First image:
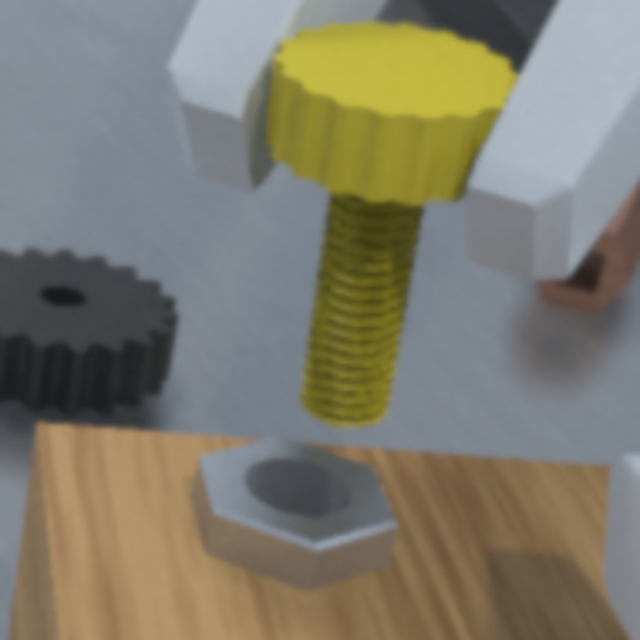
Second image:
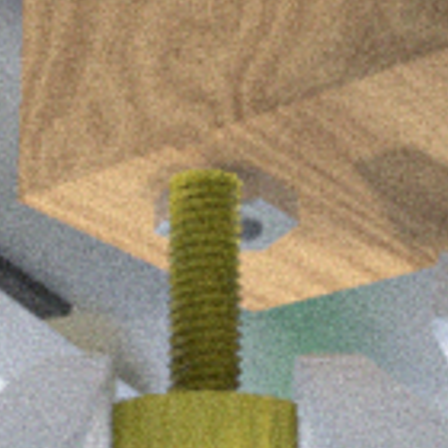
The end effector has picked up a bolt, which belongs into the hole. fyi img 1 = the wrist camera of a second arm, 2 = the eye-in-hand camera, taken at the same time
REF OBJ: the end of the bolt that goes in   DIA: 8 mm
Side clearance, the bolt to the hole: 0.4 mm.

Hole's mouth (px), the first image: [297, 486]
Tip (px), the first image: [343, 405]
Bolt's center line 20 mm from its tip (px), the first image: [376, 198]
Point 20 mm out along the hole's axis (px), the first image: [347, 260]
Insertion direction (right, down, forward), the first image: [-0.14, 0.87, 0.47]
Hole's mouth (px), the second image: [226, 230]
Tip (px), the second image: [205, 180]
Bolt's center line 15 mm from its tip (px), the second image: [205, 318]
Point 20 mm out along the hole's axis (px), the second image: [231, 394]
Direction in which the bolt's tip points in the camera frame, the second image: [0.00, -0.97, 0.23]
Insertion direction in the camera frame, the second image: [-0.02, -0.95, 0.33]
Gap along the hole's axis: 0.0005 m
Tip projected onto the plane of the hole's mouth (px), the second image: [205, 176]
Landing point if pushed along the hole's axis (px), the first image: [342, 410]
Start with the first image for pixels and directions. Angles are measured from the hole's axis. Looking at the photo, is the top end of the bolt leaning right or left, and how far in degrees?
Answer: Left, 3.1°
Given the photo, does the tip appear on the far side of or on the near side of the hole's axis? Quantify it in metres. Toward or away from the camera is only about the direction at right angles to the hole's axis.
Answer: 0.0148 m to the far side
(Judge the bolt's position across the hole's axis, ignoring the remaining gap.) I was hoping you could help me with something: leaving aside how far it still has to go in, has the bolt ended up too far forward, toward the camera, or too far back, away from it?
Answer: back
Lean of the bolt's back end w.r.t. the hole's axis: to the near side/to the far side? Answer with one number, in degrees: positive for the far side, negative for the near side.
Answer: -5.2
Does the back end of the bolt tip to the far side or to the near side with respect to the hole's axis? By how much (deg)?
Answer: 5.2° to the near side
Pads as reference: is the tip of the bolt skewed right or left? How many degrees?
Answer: 0.0°
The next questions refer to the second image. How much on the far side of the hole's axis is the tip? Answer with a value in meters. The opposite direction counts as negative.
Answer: -0.0148
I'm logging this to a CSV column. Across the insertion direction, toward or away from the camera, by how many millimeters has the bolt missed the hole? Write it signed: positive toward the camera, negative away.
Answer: 14.8
